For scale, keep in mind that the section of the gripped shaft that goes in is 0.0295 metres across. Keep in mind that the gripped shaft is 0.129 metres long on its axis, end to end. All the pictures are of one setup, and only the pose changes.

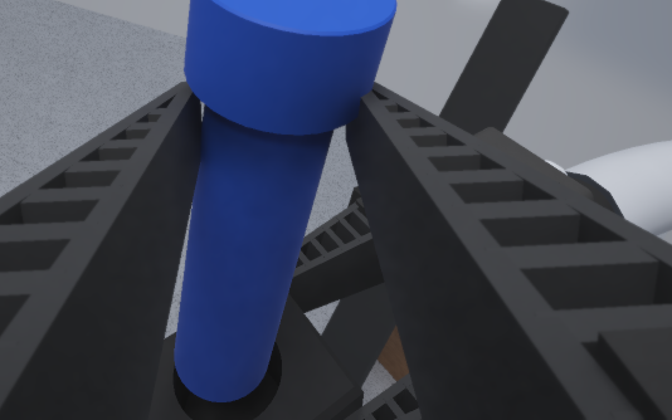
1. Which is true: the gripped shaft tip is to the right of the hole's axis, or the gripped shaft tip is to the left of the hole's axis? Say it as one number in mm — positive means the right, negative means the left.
-1
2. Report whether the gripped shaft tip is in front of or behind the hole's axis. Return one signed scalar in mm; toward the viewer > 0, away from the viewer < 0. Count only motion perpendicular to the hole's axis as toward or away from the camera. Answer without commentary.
-3
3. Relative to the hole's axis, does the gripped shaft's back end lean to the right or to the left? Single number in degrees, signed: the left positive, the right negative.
-10.6
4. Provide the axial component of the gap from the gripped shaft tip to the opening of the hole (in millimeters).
6 mm

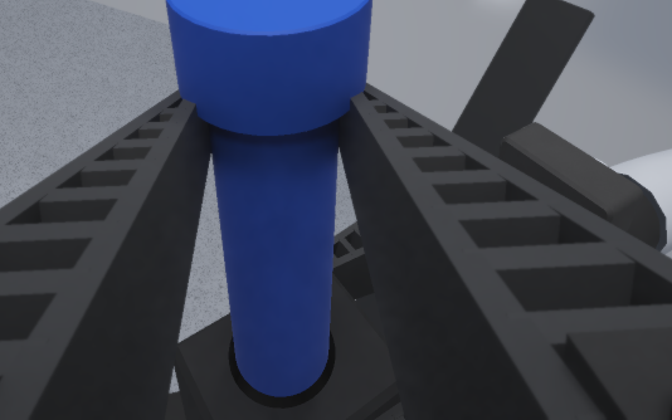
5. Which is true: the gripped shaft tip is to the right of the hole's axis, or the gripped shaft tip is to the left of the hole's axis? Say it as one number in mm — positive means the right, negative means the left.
0
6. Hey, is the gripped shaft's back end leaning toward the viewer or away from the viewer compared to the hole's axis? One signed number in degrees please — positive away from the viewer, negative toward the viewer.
0.0
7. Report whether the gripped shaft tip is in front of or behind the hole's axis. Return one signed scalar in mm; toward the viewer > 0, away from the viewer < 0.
0
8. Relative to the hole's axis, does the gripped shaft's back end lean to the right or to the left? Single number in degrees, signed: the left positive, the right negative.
0.0
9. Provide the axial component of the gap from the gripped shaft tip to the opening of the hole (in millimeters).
2 mm

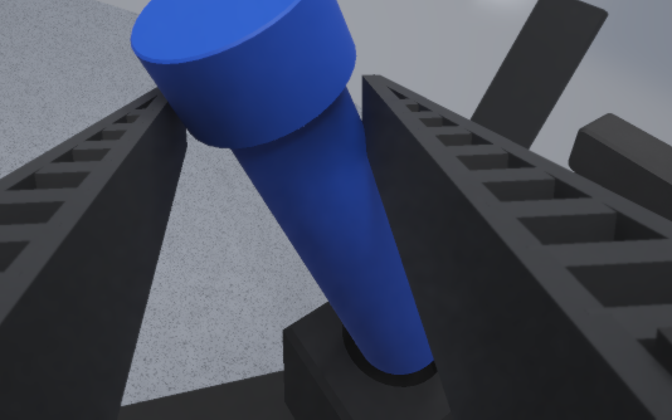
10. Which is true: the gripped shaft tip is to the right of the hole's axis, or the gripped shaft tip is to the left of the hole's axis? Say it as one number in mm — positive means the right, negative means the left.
2
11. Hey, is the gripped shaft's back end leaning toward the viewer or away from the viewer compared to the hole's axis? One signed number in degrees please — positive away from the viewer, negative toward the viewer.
-8.6
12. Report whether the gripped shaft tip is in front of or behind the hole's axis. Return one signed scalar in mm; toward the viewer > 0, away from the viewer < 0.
2
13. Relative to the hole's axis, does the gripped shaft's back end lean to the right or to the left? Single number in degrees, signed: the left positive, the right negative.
19.5
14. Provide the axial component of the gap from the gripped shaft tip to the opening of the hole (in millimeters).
8 mm

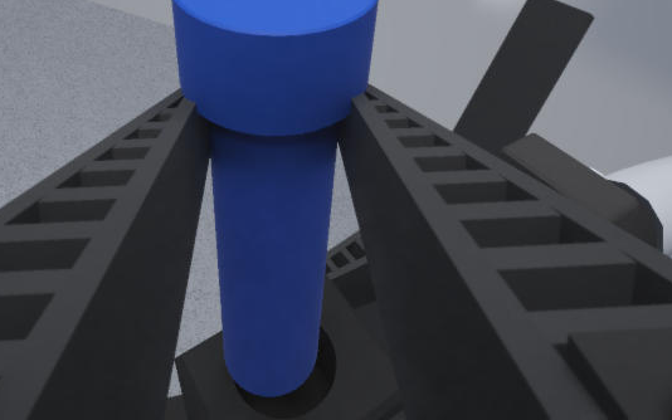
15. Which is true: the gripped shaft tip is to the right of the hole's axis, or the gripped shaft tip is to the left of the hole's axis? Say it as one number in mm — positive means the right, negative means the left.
-4
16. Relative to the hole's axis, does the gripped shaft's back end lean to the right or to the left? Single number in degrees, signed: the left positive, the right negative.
-2.1
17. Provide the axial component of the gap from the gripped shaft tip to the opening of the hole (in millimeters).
9 mm

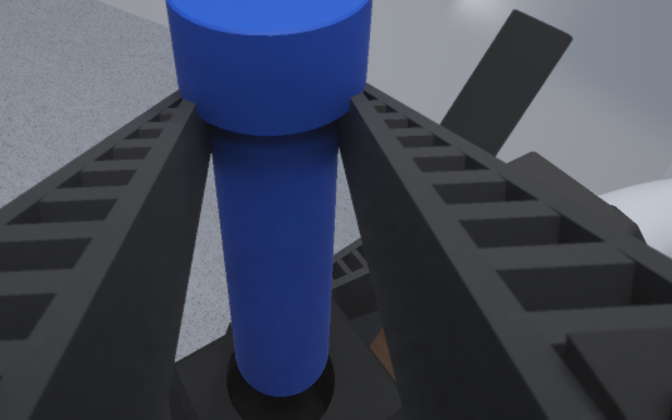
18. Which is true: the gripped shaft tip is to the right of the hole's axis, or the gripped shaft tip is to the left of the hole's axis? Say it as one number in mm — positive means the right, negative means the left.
-1
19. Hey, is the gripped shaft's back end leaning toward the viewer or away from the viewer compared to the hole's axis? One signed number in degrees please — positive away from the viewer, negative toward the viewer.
-0.6
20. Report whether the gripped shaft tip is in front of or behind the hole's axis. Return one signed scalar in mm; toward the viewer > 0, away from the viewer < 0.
-6
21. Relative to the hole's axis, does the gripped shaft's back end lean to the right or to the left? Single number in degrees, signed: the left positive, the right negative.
4.2
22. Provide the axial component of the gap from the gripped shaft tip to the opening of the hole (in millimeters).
6 mm

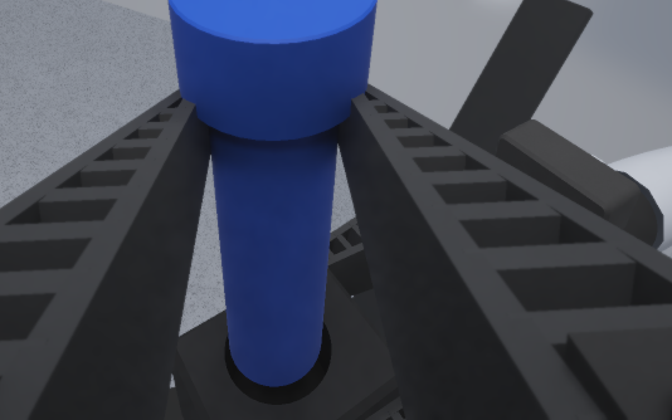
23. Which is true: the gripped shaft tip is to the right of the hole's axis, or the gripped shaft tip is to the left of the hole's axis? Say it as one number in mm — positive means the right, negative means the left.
-1
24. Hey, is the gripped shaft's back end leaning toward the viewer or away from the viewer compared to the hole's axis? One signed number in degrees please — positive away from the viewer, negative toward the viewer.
-1.6
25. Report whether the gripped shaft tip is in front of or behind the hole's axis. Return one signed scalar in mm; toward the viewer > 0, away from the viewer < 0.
-3
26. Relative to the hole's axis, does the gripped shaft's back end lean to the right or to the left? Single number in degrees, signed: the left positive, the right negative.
-1.0
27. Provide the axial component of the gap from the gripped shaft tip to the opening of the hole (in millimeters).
1 mm

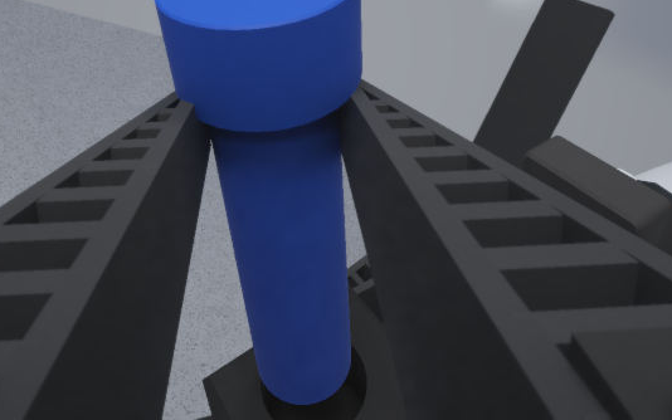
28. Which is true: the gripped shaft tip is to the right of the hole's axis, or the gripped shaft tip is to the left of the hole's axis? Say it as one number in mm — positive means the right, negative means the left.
-2
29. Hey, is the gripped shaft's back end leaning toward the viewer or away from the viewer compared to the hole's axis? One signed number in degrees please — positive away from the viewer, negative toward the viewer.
0.5
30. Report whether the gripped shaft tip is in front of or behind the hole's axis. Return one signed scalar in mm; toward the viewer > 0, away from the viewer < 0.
-2
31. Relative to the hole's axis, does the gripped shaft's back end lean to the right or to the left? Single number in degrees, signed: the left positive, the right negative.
0.9
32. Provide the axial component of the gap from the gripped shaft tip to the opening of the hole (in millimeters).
11 mm
